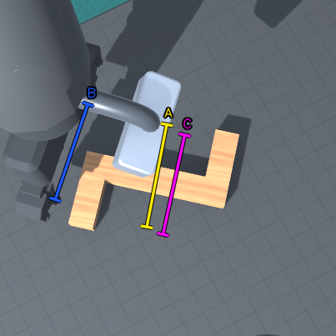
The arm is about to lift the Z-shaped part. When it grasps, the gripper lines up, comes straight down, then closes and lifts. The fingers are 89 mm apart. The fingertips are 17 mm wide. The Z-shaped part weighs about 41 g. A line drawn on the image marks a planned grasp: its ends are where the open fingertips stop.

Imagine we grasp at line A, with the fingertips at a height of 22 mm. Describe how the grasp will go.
The fingers miss it, and close on air.
